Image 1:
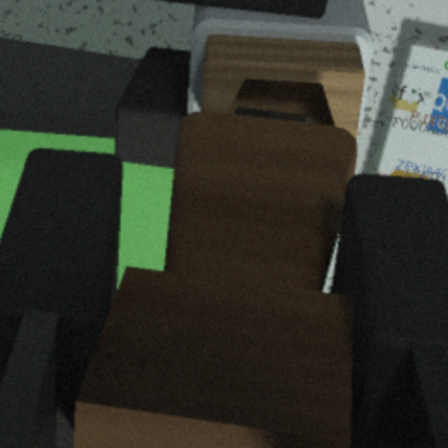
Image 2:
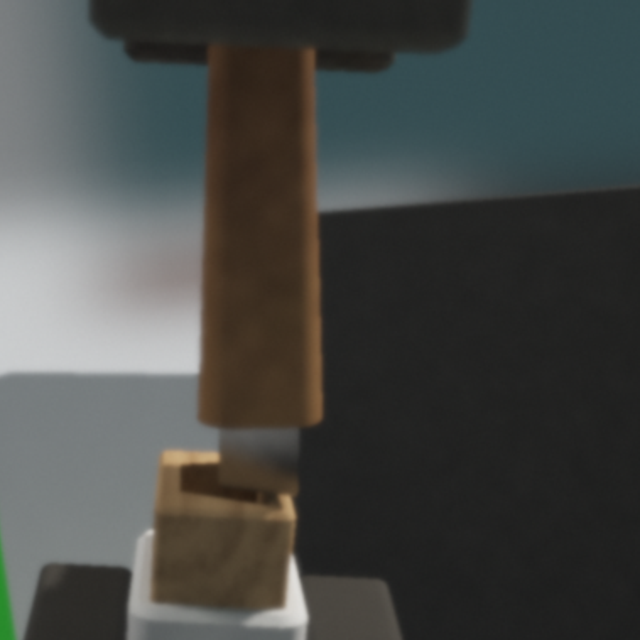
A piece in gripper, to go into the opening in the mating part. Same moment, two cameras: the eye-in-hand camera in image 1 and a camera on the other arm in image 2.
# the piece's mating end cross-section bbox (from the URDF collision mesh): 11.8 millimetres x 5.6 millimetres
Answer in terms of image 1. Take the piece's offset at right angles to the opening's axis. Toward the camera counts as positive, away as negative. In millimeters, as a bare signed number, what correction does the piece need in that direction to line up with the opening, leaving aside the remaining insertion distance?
2.3

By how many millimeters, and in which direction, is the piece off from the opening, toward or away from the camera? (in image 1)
2.3 mm away from the camera

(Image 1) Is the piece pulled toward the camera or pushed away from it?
pushed

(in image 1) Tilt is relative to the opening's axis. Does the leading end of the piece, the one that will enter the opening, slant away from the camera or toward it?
away

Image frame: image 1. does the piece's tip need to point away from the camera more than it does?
no

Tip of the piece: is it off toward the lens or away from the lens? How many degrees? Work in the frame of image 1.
Away from the lens, 5°

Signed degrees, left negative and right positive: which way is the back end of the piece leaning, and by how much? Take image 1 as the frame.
-5°

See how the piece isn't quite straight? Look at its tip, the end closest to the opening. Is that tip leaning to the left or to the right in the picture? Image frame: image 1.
Right

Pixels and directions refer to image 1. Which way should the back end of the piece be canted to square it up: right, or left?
It should be canted right.

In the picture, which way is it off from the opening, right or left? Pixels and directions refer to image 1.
left

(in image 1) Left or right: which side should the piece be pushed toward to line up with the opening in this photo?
right

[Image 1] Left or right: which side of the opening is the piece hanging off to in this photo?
left
